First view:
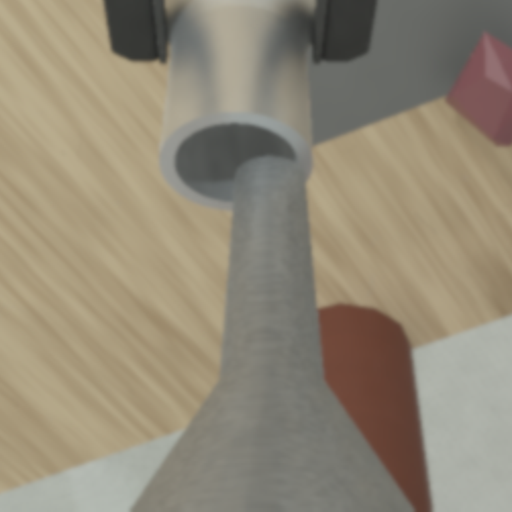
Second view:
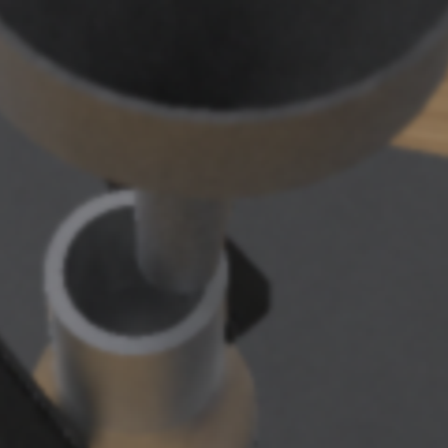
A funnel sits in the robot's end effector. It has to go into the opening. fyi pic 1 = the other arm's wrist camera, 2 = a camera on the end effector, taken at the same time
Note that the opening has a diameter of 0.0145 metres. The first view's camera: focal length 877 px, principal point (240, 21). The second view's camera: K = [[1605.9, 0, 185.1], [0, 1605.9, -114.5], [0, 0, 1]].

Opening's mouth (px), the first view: (236, 164)
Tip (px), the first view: (270, 177)
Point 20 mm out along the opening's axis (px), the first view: (231, 321)
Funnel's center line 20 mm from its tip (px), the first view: (271, 341)
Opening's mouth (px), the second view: (136, 269)
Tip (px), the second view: (178, 254)
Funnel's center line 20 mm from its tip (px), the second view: (188, 152)
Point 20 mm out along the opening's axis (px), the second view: (132, 157)
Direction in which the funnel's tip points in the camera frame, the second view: [-0.05, 0.63, 0.77]
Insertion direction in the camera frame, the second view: [0.00, 0.67, 0.74]
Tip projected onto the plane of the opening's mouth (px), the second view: (178, 257)
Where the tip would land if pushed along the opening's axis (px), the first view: (270, 174)
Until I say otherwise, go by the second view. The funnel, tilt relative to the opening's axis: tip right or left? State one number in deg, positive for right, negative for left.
-2
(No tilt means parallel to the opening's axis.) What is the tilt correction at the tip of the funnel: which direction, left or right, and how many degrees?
Right, 2°
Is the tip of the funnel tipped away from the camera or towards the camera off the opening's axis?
Away
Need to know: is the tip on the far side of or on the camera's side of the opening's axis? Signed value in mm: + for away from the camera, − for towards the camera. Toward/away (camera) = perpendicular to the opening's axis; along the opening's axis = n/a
1
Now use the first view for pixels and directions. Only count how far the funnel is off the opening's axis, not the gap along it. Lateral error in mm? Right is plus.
4 mm
